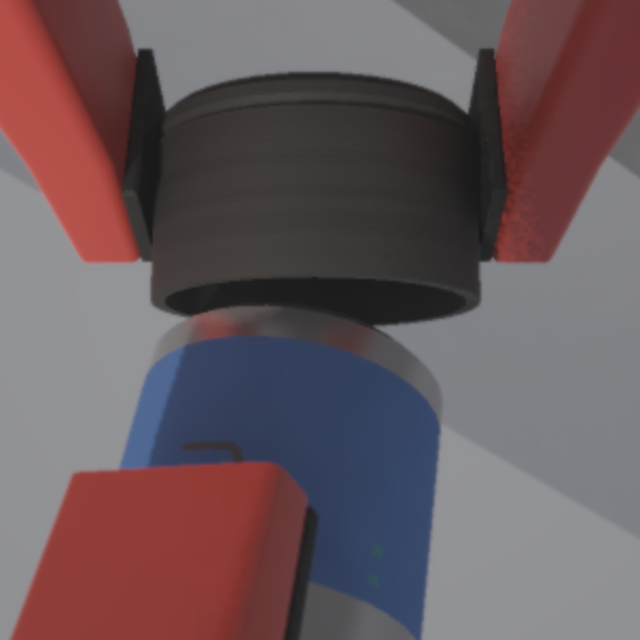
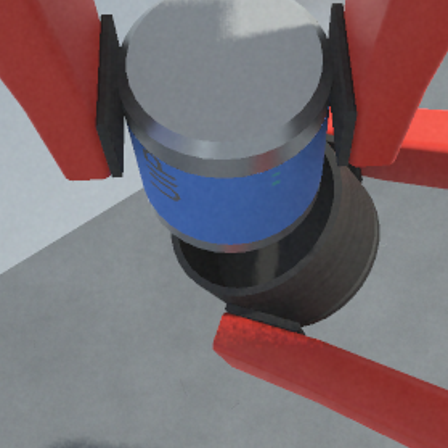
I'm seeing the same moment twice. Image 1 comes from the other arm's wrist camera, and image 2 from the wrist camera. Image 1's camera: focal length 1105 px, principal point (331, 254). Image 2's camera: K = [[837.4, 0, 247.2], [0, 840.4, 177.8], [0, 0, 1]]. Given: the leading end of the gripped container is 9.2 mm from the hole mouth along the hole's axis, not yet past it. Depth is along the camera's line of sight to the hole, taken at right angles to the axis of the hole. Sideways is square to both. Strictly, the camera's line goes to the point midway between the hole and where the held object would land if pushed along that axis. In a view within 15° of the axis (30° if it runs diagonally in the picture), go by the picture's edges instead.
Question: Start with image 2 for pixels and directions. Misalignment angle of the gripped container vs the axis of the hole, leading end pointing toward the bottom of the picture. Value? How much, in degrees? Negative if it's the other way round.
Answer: 19

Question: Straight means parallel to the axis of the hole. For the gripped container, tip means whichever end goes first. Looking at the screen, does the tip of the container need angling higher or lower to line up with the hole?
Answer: Higher
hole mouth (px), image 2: (252, 204)
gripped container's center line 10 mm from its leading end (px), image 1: (284, 448)
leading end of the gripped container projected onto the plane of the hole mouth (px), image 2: (252, 194)
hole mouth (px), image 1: (315, 305)

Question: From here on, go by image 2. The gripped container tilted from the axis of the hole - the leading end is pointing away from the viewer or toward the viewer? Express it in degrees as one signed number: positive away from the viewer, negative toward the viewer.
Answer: 19

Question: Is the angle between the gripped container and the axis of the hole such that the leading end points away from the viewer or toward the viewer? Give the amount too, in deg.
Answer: away, 19 deg
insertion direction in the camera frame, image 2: [0.47, 0.44, 0.77]

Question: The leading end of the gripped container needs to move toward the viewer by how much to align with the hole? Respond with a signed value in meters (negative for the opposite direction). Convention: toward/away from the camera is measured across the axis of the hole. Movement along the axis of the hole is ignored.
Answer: 0.002

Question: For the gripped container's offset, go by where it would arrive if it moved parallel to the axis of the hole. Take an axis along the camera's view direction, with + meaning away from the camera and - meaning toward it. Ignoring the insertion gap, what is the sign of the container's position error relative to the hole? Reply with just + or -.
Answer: +

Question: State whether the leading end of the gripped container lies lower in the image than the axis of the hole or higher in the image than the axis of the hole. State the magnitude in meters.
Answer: higher, 0.002 m

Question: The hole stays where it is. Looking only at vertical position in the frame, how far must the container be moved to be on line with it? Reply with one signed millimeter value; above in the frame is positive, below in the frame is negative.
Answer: -2 mm
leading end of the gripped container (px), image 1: (298, 377)
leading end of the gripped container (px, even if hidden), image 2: (232, 175)
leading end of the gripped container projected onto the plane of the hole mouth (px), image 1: (298, 306)
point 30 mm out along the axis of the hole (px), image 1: (315, 548)

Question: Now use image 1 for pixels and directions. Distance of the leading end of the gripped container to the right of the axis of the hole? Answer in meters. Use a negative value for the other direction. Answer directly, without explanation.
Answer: -0.002
